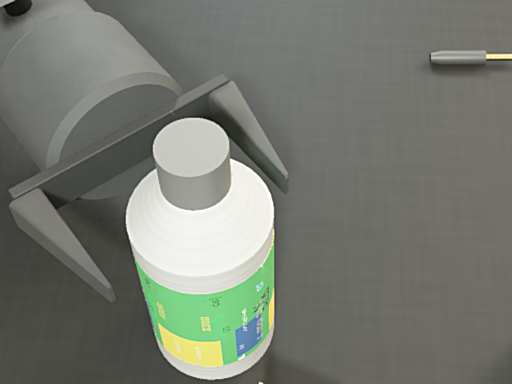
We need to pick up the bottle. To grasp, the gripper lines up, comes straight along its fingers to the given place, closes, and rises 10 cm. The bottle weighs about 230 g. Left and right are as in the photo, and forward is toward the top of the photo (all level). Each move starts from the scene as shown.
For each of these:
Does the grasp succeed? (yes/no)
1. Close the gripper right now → yes
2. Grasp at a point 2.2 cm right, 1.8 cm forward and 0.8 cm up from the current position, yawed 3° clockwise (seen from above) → no
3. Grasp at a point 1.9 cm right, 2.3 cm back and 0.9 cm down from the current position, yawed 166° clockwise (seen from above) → no
